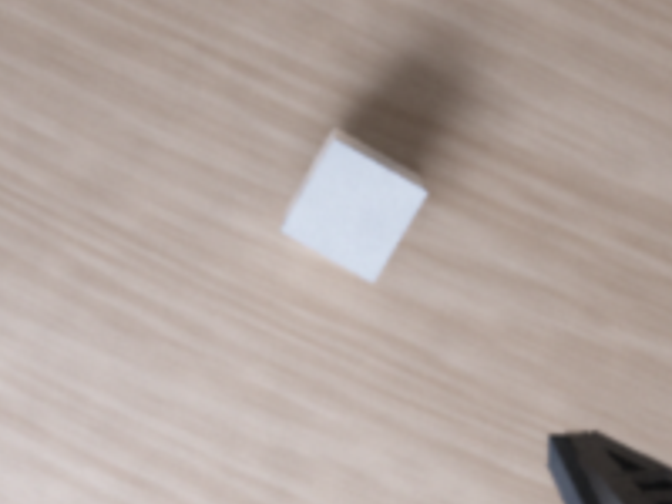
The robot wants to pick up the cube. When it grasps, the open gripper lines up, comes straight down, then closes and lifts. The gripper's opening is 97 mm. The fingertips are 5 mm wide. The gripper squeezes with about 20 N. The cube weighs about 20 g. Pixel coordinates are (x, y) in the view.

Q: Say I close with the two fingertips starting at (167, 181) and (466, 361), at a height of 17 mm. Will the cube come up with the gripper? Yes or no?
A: No
